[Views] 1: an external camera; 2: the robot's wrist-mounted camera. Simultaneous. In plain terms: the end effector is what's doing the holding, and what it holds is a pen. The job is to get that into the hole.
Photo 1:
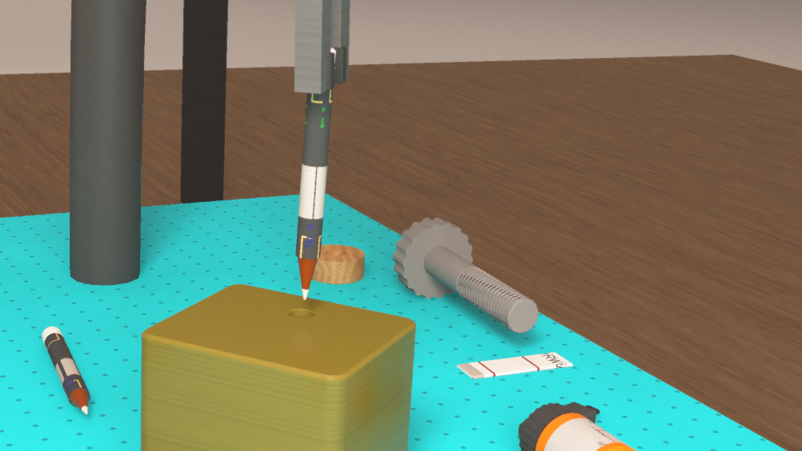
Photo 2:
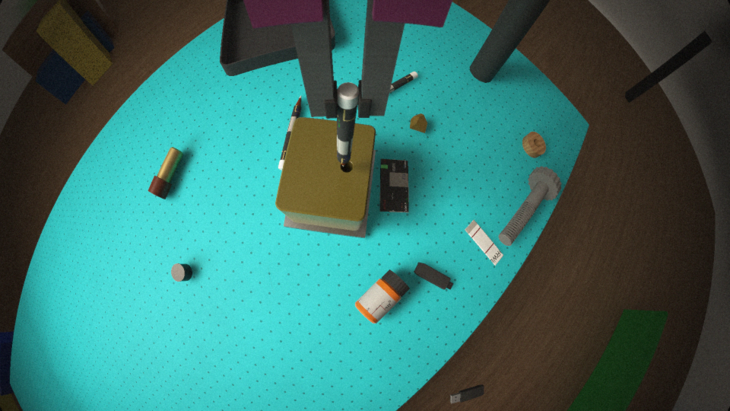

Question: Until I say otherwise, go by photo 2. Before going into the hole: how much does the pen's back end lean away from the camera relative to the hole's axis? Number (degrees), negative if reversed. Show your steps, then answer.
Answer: If it were straight, the pen would be seen about 21° from end-on
It's seen about 20° from end-on
Its back end leans 21 - 20 = 1° toward the camera, so its bottom points away from the camera
=> -1

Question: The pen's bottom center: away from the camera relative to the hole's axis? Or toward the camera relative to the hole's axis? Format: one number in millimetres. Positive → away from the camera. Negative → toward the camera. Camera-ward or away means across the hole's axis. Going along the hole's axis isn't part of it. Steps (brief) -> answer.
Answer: Photo 2: bottom at [343, 165], hole at [346, 166]
Photo 1: bottom at [304, 299], hole at [301, 313]
Let g be the gap along the axis, d the offset away from photo 2's camera, and s the offset to the right in photo 2
s ≈ -3.0 mm
In photo 2 it looks 0.6 mm out along the axis: 0.36 g + 0.93 d + 0.02 s = 0.6
In photo 1 it looks 5.9 mm out along the axis: 0.94 g + 0.11 d + 0.32 s = 5.9
Solving: g = 7.6 mm, d = -2.2 mm
=> -2.2
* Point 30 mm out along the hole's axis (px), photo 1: [304, 244]
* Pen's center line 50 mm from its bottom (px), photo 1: [313, 181]
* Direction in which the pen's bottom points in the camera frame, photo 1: [-0.09, 0.96, 0.26]
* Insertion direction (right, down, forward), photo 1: [-0.06, 0.96, 0.27]
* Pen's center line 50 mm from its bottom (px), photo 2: [344, 139]
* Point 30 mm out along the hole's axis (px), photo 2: [347, 152]
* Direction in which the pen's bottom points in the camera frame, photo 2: [-0.10, 0.19, 0.98]
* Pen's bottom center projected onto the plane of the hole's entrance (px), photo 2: [343, 168]
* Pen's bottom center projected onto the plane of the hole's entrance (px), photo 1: [303, 316]
